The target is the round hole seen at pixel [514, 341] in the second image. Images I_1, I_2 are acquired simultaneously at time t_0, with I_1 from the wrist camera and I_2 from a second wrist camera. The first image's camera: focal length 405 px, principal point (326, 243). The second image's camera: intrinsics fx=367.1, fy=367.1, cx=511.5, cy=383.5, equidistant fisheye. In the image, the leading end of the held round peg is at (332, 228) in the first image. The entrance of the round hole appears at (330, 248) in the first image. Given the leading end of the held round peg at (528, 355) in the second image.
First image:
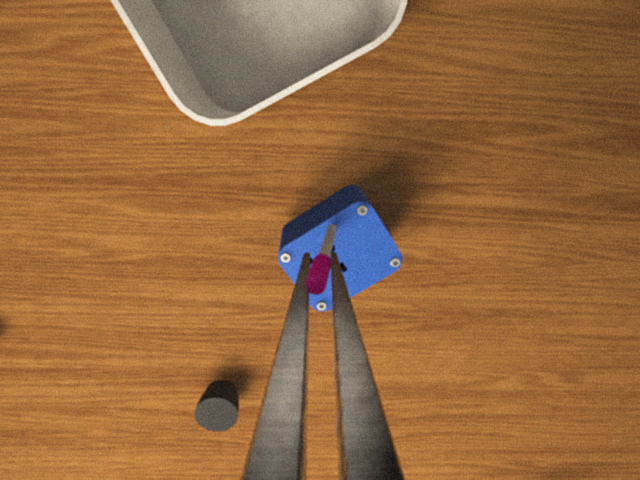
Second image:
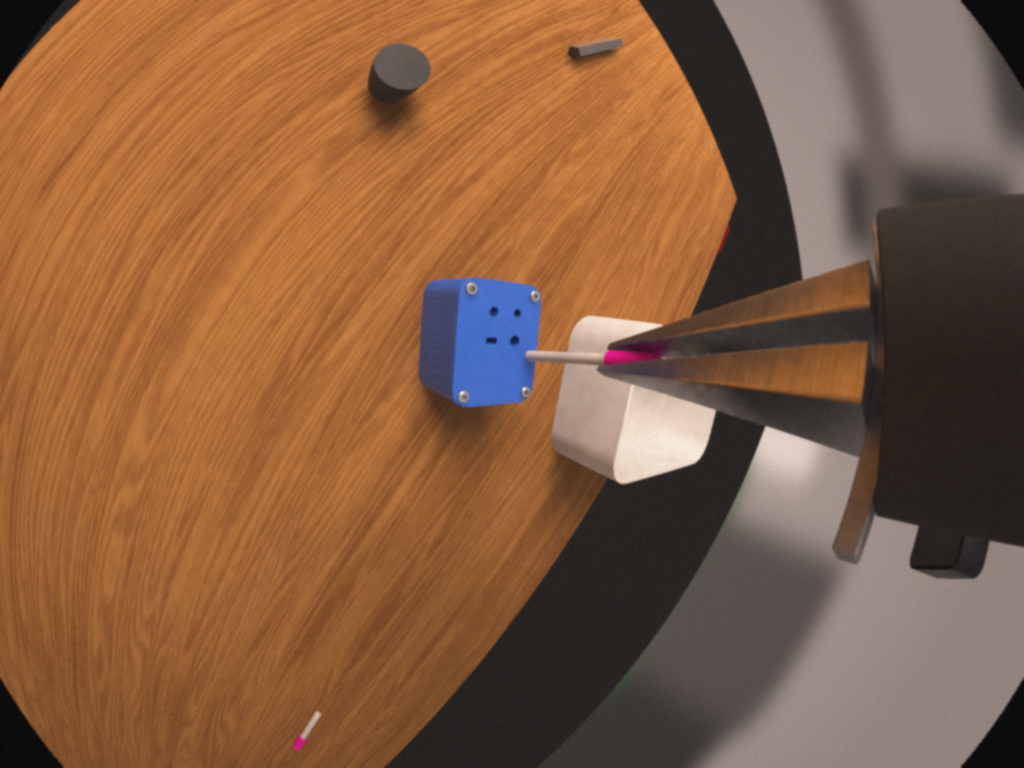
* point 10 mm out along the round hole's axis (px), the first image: (331, 255)
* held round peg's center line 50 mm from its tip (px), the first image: (321, 263)
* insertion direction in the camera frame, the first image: [-0.05, -0.36, 0.93]
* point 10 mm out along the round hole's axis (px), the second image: (527, 343)
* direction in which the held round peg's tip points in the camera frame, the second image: [-0.68, -0.09, 0.73]
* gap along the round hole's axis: 0.5 mm
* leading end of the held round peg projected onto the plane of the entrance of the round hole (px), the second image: (528, 355)
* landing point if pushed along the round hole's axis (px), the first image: (332, 228)
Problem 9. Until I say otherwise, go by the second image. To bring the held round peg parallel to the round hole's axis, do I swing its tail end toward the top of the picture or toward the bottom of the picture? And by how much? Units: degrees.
down, 8°
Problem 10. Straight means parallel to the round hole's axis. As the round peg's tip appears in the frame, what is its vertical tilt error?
Tip tilted down
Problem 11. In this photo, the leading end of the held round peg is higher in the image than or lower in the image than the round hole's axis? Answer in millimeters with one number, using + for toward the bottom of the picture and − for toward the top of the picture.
5.7
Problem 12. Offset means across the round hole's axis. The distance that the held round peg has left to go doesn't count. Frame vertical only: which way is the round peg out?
Toward the bottom
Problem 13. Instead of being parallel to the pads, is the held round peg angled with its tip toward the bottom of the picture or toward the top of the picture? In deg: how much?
down, 7°
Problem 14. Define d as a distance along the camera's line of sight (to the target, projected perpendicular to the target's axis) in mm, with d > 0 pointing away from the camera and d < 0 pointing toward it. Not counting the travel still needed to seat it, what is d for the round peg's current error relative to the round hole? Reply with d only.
10.5
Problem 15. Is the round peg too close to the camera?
No.
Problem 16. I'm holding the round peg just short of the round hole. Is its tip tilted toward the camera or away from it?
Toward the camera.
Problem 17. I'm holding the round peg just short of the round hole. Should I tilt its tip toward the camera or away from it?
Away from the camera.
